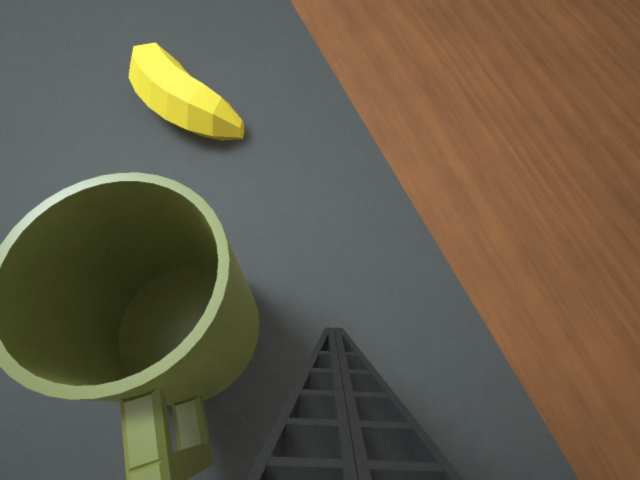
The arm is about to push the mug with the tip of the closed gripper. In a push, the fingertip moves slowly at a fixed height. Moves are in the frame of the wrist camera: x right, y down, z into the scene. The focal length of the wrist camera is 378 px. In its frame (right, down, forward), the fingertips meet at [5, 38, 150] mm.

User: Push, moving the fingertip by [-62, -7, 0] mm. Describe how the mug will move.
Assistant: It slides along with almost no turn.
